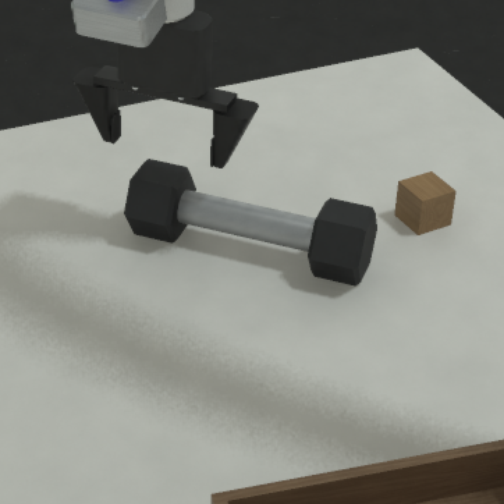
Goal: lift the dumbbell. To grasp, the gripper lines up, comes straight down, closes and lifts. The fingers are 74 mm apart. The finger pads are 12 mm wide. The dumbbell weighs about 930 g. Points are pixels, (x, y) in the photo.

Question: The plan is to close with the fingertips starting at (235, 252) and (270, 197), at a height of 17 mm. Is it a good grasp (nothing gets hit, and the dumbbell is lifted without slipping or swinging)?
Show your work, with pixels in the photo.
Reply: Way in: clear.
The fingers overlap it by 19 mm from their tips.
Width at the pads: 23 mm
Once gripped, the pads press on it head-on.
Weight: about 930 g
Center of mass: (249, 221), 0 mm horizontally from the middle of where it's gripped
The pads can hold that.
Answer: Yes.
